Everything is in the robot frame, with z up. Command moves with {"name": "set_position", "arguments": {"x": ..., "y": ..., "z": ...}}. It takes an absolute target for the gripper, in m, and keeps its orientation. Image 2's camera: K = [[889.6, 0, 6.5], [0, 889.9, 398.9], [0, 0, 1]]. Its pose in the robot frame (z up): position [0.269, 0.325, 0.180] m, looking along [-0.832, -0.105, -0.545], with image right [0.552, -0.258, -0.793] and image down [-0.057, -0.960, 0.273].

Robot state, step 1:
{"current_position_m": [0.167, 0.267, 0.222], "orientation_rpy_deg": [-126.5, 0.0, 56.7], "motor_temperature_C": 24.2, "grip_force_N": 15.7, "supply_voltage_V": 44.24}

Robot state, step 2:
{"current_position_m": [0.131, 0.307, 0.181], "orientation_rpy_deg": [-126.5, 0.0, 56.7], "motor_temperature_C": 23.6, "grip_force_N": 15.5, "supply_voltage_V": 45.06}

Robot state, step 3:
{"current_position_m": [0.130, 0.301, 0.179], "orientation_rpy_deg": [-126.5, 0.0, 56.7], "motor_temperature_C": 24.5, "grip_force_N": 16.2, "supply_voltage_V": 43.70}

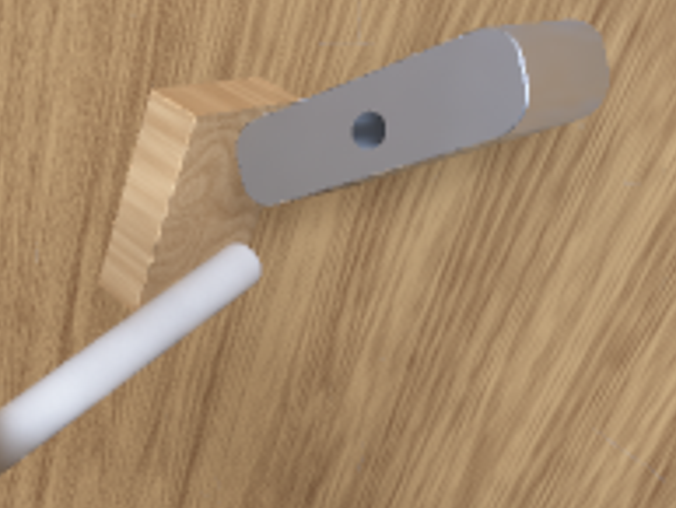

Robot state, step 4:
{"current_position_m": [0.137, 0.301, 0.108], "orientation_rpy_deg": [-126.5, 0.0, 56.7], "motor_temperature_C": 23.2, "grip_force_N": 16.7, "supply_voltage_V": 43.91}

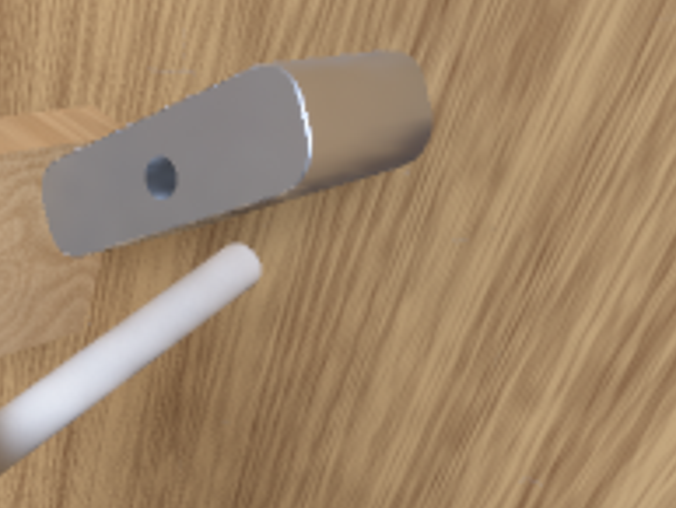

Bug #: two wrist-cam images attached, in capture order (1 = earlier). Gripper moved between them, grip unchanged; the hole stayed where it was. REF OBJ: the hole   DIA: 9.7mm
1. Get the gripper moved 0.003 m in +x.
{"name": "set_position", "arguments": {"x": 0.140, "y": 0.301, "z": 0.108}}
